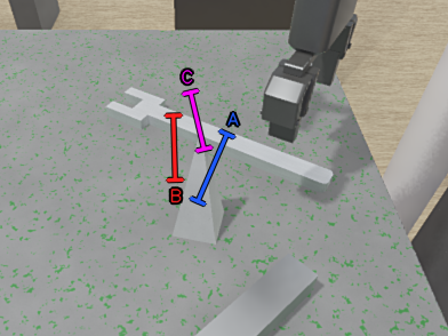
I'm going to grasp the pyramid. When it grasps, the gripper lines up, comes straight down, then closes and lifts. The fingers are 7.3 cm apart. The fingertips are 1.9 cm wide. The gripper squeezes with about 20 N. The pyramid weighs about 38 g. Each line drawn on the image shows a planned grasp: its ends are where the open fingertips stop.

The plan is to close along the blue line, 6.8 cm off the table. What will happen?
It's held firmly, and lifts cleanly.
